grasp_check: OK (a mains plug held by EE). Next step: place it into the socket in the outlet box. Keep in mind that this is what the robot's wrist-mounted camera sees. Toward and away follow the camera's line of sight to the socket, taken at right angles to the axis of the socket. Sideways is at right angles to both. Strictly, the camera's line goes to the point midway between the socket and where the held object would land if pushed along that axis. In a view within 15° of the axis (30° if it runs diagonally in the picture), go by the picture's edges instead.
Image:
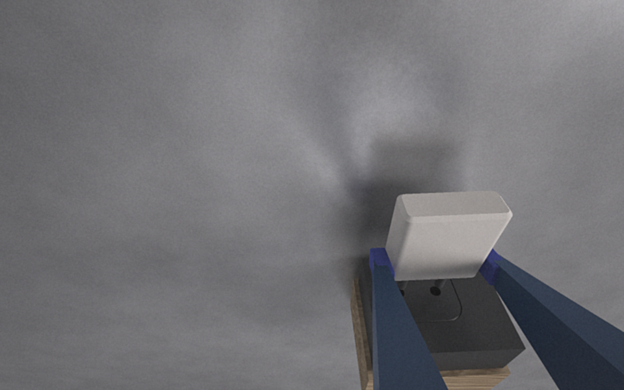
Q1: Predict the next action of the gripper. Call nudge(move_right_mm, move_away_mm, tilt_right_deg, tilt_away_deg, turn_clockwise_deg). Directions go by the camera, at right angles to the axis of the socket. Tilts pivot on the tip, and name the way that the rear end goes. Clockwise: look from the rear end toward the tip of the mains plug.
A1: nudge(0.0, 0.0, 0, 0, 0)
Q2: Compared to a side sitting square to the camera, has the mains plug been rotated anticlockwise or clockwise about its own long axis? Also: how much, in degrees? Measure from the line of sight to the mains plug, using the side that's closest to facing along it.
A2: anticlockwise, 34°
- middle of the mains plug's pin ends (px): (419, 285)
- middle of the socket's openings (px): (417, 291)
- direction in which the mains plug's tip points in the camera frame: [0.02, 0.73, 0.69]
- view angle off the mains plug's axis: 34°
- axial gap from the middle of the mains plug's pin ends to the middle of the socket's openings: 6.2 mm
